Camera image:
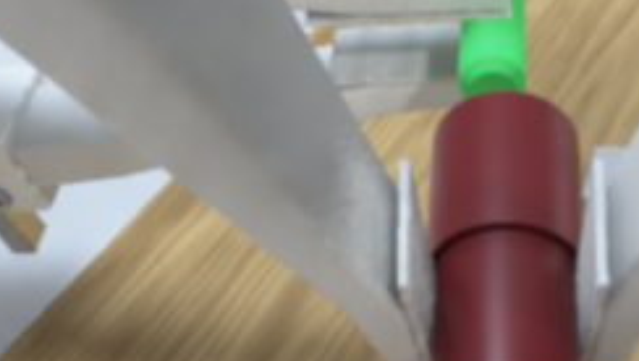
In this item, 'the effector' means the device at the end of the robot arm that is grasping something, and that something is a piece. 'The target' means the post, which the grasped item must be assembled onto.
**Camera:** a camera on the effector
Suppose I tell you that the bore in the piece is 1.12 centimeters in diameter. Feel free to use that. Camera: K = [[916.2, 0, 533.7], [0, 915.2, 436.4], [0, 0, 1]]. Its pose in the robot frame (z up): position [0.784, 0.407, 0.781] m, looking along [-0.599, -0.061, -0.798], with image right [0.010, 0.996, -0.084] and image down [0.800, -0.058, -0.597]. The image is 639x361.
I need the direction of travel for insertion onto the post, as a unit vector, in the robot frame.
[-0.99, 0.00, 0.13]
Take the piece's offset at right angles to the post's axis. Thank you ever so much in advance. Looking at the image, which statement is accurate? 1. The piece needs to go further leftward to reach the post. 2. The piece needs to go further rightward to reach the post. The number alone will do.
1
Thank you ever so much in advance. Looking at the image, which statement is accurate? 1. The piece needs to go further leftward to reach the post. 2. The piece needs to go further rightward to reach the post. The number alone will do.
1
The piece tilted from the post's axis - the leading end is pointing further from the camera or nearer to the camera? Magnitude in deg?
Further, 1 degree
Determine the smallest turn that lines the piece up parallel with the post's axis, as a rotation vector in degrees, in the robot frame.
[0, 1, 0]
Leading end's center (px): [506, 150]
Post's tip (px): [493, 91]
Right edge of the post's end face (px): [516, 91]
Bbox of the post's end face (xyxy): [469, 71, 516, 110]
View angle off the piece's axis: 42 degrees
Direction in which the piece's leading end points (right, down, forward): [-0.02, -0.86, 0.51]
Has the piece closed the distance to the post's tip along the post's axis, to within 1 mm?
No
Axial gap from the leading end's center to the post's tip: 12.1 mm
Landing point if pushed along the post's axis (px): [505, 93]
